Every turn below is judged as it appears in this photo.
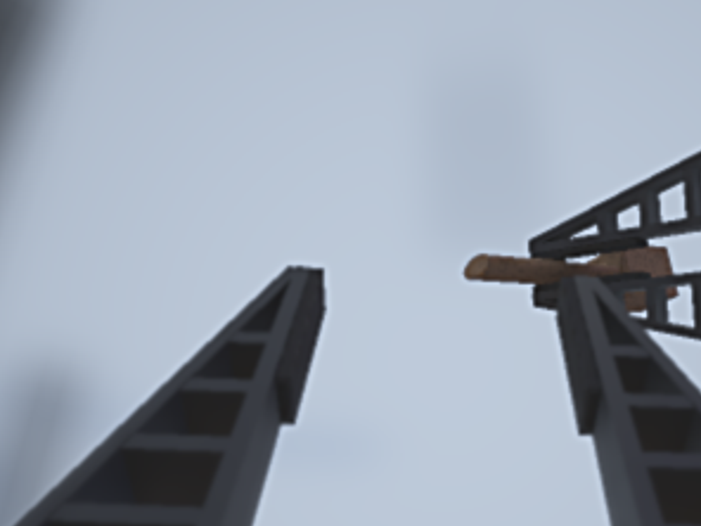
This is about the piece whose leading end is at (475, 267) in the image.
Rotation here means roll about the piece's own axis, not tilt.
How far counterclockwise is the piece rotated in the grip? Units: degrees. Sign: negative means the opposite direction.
14
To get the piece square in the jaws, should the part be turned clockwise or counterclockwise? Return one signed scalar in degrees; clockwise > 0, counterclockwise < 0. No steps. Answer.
14
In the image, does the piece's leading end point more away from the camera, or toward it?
toward
